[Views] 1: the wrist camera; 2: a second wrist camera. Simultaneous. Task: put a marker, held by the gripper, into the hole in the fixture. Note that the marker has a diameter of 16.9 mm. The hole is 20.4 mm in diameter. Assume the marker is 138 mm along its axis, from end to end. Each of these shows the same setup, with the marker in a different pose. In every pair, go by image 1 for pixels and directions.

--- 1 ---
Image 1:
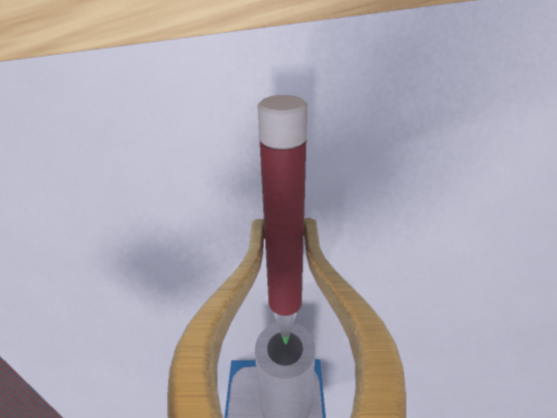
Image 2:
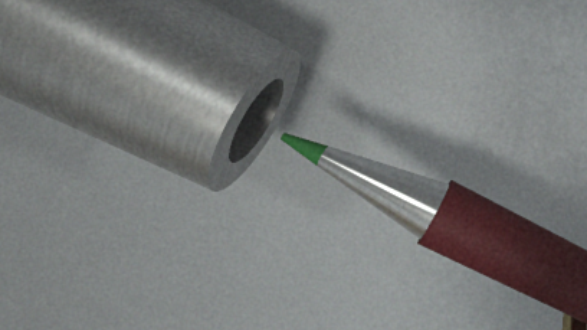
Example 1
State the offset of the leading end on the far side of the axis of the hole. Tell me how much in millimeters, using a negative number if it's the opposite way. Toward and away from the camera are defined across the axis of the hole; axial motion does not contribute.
0

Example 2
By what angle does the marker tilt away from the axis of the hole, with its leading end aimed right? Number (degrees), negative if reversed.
0.0
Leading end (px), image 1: [285, 342]
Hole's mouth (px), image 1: [285, 347]

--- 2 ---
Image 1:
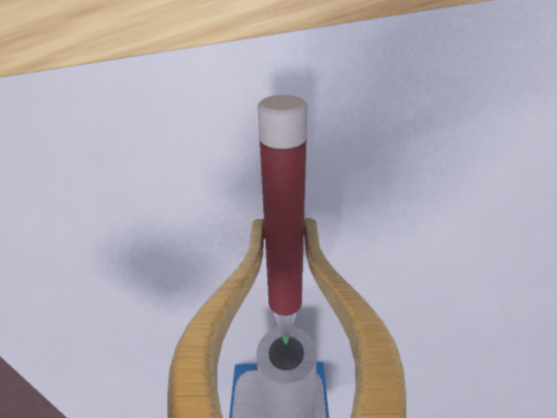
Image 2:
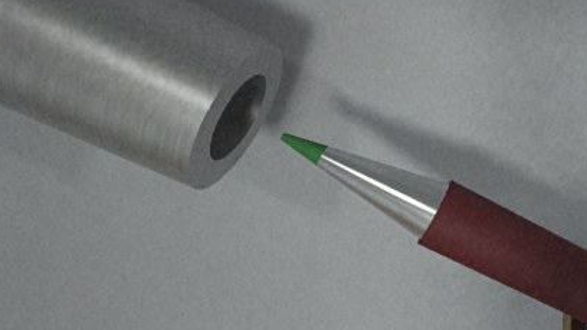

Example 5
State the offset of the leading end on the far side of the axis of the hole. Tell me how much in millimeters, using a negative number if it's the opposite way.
1

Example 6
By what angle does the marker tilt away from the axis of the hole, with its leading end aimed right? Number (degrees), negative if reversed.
-1.5
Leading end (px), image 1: [285, 342]
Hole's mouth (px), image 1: [286, 352]

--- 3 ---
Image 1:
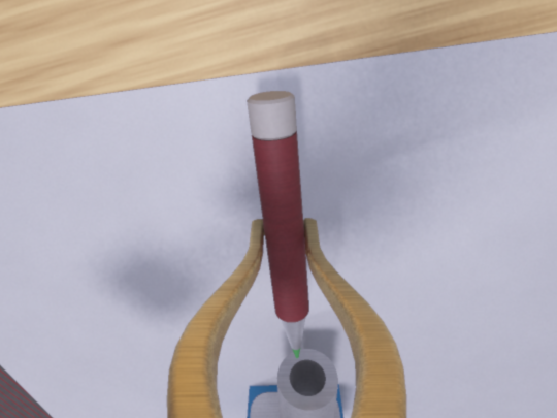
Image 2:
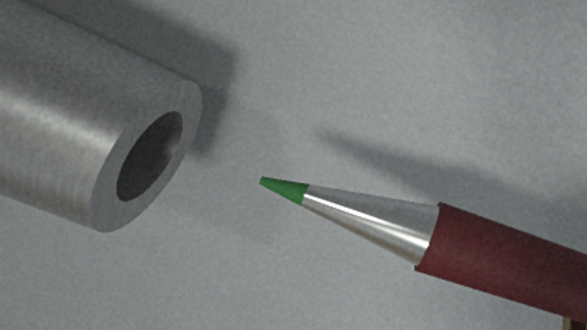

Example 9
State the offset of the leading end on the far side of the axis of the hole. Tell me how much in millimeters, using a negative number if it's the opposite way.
0

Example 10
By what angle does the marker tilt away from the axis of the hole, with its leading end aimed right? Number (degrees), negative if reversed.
3.7
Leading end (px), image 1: [297, 357]
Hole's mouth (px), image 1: [307, 377]

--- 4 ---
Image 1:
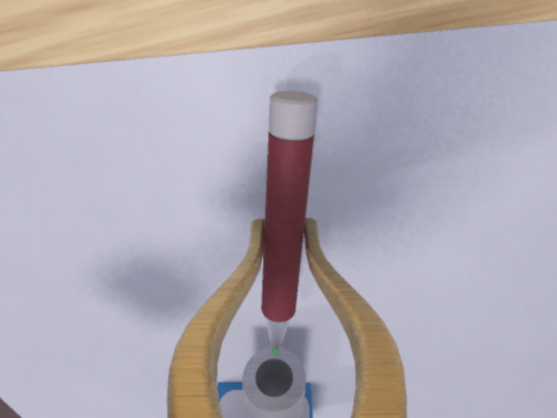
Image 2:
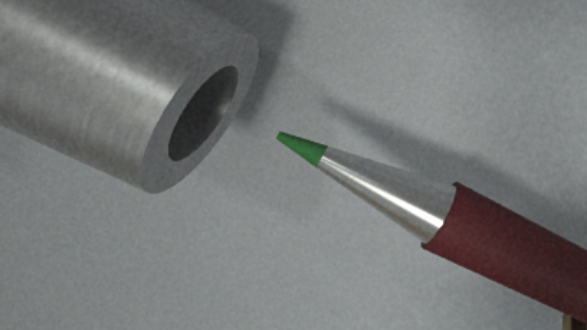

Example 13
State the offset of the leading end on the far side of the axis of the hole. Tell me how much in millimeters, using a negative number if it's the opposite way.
5

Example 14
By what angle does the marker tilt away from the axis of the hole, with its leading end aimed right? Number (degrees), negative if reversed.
-2.4
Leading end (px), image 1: [275, 356]
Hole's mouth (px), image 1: [274, 376]

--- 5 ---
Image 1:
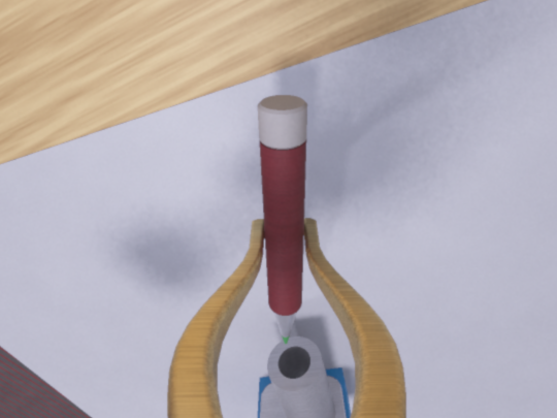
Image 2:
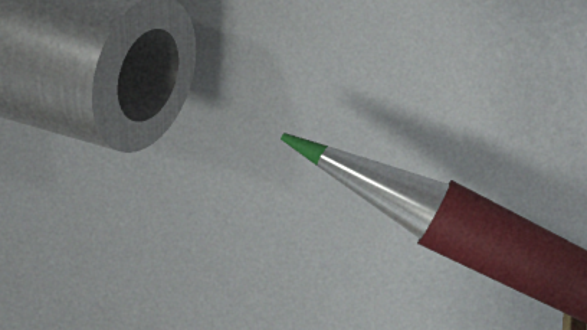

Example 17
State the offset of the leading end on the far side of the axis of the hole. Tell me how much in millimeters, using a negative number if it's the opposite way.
-6

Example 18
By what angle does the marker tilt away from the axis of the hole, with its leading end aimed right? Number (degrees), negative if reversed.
-10.5
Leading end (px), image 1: [285, 342]
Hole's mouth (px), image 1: [294, 361]
